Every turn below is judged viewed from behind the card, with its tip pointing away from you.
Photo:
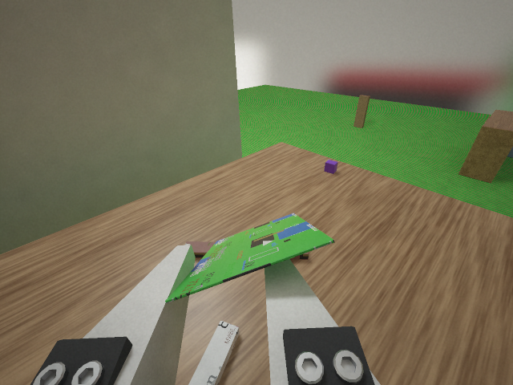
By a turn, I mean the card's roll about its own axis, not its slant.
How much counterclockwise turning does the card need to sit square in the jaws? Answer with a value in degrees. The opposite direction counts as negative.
-17
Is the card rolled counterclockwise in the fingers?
Yes
